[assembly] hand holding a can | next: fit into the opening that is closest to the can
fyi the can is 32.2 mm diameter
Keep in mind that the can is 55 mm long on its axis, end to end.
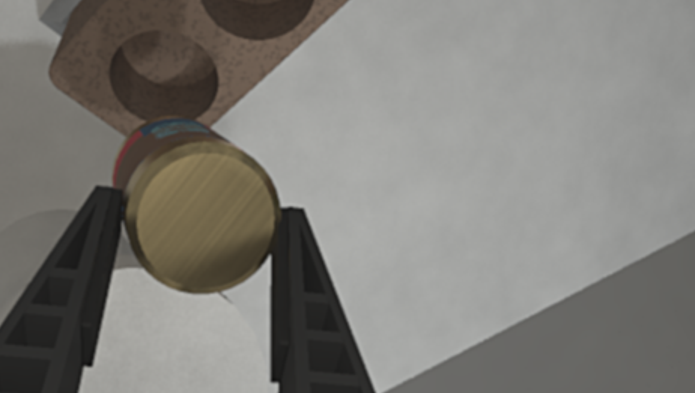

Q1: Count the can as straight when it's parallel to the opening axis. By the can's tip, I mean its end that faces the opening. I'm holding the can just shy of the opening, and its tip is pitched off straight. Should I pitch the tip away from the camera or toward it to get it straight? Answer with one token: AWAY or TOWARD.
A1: TOWARD
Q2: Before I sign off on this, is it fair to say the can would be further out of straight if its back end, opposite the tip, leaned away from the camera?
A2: No
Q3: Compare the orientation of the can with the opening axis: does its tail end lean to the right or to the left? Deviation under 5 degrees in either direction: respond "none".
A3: right
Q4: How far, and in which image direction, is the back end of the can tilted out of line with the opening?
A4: 8° to the right
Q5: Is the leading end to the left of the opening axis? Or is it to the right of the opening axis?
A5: right
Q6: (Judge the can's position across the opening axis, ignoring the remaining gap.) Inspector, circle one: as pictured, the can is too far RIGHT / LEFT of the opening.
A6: Right
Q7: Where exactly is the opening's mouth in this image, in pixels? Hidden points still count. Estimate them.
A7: (164, 80)
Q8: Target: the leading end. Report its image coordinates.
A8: (172, 175)
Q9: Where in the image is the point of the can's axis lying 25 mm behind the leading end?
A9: (186, 193)
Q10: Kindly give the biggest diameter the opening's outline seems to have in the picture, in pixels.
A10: 111
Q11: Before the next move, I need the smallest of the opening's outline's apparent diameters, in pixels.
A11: 93
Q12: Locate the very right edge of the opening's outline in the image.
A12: (217, 90)
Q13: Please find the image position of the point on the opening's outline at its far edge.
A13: (157, 124)
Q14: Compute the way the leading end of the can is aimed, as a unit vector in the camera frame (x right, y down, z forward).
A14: [-0.26, -0.23, 0.94]
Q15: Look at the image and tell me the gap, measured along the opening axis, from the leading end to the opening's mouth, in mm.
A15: 47
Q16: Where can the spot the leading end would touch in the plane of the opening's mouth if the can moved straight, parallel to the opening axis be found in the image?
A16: (186, 83)
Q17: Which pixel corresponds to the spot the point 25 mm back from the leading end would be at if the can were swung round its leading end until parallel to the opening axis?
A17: (163, 238)
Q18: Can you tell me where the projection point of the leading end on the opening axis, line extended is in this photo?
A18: (146, 172)
